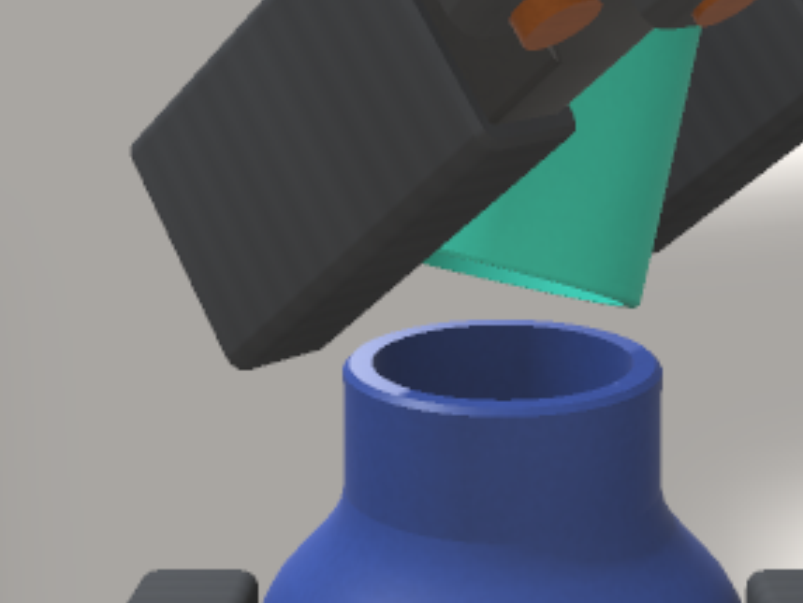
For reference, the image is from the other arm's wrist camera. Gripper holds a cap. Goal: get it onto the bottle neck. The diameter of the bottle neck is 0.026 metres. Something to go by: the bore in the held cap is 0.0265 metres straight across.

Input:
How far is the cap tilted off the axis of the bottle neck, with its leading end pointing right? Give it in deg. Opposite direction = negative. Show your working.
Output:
Leading end at [459, 265]
10 mm back along its center line: [488, 143]
If it were straight, that would be at [459, 140]
The difference has a component of 29.4 px right
At about 12.66 px/mm, that's 29.4 / 12.66 = 2.3 mm
Its rear end leans asin(2.3 / 10) = 13° that way, so its leading end points left
=> -13

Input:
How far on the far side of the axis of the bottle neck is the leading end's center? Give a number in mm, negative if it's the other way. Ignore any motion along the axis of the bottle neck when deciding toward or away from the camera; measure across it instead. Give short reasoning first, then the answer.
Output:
Leading end at [459, 265], bottle neck at [502, 359]
Gap along the axis ≈ 8.9 mm
Pushed straight on, it lands at [459, 375]
Its miss has a component of 15.1 px toward the camera
Scale that way ≈ 3.64 px/mm
Offset = 15.1 / 3.64 = 4.1 mm
=> -4.1

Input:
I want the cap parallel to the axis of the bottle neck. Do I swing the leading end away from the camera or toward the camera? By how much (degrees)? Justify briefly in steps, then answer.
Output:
If it were straight, the cap would be seen about 76° from end-on
It's seen about 92° from end-on
Its rear end leans 92 - 76 = 16° away from the camera, so its leading end points toward the camera
=> 16 deg away

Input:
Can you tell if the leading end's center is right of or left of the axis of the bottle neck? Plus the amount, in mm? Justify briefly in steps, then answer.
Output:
Leading end at [459, 265], bottle neck at [502, 359]
Gap along the axis ≈ 8.9 mm
Pushed straight on, it lands at [459, 375]
Its miss has a component of 42.9 px left
Scale that way ≈ 12.43 px/mm
Offset = 42.9 / 12.43 = 3.5 mm
=> 3.5 mm left
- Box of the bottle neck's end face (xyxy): [349, 319, 655, 407]
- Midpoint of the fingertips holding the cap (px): [421, 204]
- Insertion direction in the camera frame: [0.00, 0.99, 0.11]
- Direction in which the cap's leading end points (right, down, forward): [-0.23, 0.96, -0.17]
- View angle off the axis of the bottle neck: 73 deg
